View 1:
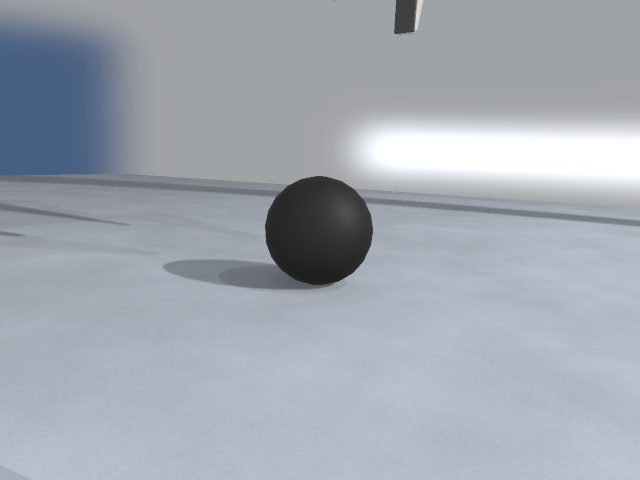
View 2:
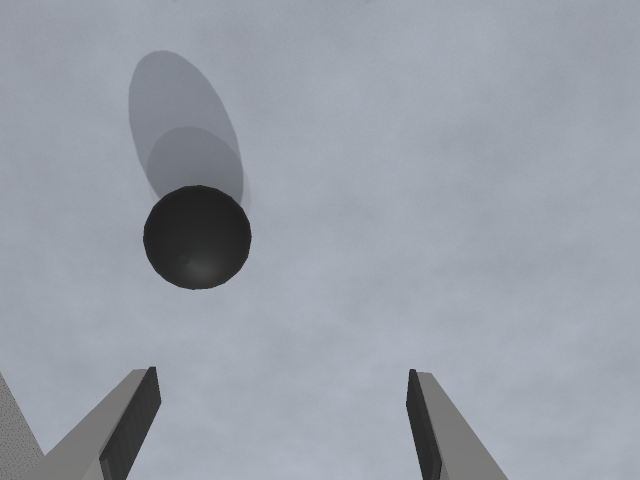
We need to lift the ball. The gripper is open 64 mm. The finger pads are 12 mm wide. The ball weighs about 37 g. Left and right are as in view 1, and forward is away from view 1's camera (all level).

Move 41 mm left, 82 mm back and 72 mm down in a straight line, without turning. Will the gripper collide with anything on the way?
No.
